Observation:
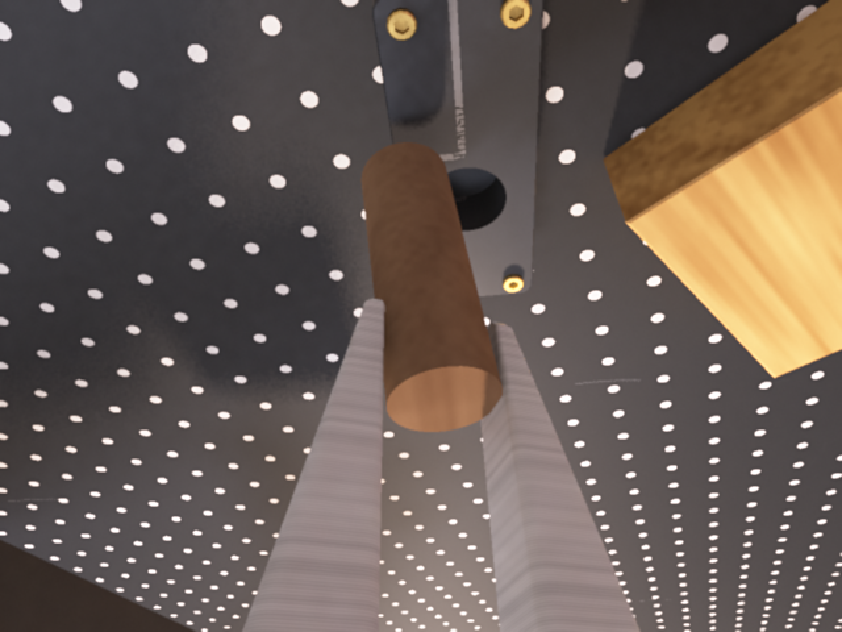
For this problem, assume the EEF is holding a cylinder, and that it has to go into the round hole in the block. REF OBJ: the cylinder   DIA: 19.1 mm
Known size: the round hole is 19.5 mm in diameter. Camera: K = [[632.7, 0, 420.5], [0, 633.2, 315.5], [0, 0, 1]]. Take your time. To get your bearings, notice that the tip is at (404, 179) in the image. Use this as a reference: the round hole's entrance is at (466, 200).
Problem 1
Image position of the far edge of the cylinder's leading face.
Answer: (407, 212)
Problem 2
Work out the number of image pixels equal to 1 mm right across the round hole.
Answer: 4.1
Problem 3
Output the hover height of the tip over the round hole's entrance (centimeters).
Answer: 0.80 cm
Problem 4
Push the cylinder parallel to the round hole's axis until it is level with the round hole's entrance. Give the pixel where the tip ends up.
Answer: (404, 158)
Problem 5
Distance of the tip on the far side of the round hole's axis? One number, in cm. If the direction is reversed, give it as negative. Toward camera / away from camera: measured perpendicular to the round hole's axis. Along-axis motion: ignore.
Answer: -1.36
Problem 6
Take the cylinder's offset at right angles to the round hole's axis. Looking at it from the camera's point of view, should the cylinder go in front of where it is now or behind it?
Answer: behind
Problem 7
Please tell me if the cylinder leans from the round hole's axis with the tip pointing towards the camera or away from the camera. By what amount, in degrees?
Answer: towards, 2 deg
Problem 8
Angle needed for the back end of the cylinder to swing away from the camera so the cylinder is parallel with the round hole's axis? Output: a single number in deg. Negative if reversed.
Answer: -2
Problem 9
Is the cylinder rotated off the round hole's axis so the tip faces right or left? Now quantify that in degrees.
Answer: left, 6 deg
